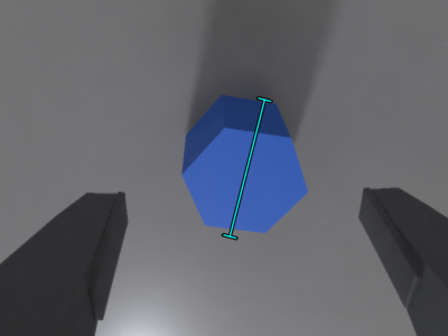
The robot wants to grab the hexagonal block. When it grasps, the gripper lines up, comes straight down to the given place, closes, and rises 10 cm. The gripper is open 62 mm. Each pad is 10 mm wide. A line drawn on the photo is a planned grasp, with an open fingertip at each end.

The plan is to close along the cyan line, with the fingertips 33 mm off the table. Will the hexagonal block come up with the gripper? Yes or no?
Yes
